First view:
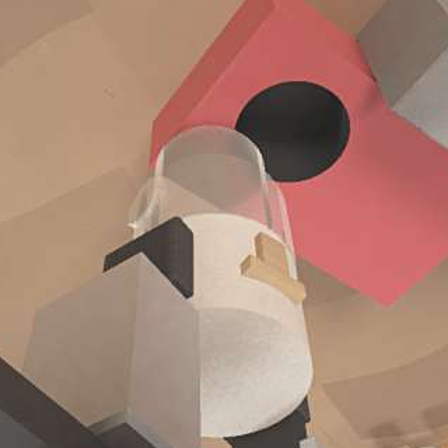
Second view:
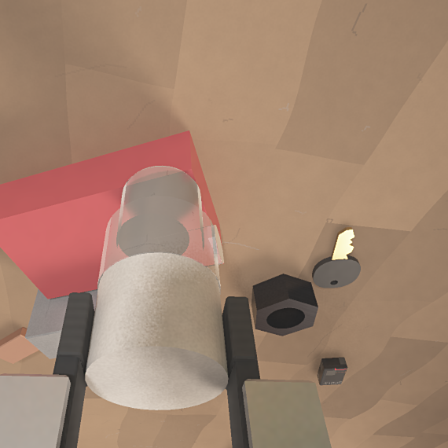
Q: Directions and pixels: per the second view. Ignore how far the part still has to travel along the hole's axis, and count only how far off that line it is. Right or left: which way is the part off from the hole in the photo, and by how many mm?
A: Right, 2.6 mm

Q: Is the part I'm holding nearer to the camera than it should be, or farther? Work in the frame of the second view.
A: It's nearer than it should be.

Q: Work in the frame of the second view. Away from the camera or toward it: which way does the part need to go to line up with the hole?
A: away
